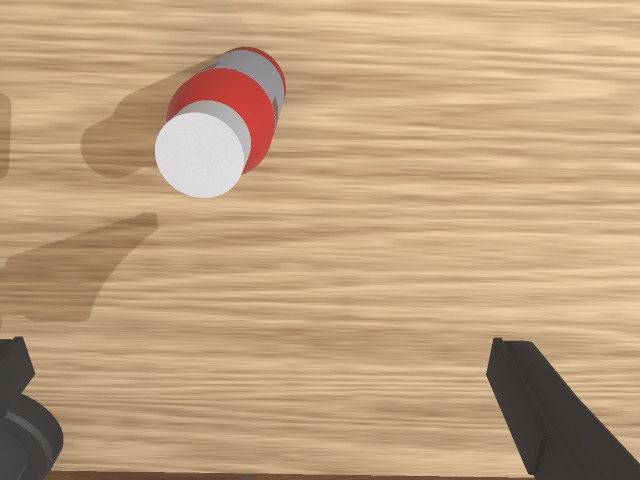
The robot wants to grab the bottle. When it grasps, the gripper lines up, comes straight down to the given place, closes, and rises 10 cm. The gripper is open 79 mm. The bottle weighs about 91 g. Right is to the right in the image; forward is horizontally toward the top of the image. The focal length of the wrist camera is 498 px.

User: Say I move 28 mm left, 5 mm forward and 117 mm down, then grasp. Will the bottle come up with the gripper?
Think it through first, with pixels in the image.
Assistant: Open fingertips: (113, 138) and (322, 139)
Their height above the table: 86 mm
Way in: clear.
The fingers overlap it by 33 mm from their tips.
Width at the pads: 37 mm
Once gripped, the pads press on it about 20° from head-on.
Weight: about 91 g
Center of mass: (232, 110), 3 mm horizontally from the middle of where it's gripped
The pads can hold that.
Answer: Yes

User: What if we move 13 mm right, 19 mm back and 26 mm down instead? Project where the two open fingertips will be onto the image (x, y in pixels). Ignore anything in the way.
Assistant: (162, 344) and (496, 344)

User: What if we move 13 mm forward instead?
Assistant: (8, 291) and (501, 293)

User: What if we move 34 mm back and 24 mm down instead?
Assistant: (117, 399) and (437, 400)
